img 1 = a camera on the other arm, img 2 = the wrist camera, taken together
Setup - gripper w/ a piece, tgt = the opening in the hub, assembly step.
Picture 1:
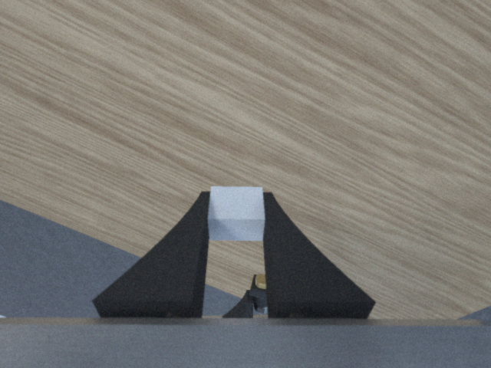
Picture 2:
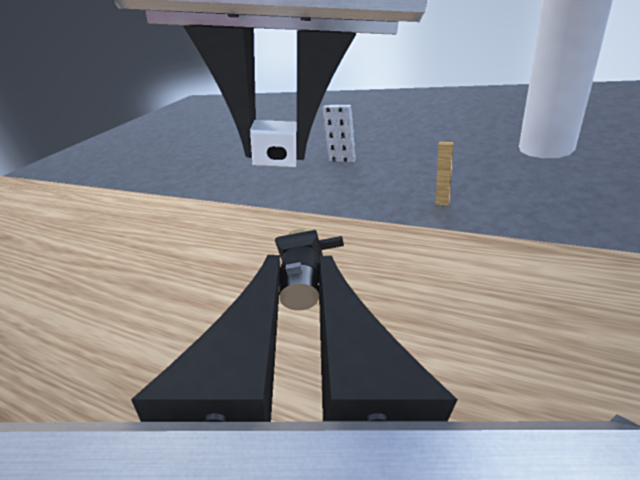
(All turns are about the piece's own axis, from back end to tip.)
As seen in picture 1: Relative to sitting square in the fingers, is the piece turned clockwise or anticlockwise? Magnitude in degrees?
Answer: 14 deg clockwise
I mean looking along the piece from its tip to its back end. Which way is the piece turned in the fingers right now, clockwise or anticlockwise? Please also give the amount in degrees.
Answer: 14 deg clockwise
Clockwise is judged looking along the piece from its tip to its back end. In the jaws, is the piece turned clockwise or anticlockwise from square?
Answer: clockwise
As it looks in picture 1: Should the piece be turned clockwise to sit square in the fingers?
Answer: no
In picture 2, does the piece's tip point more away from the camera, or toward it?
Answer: away
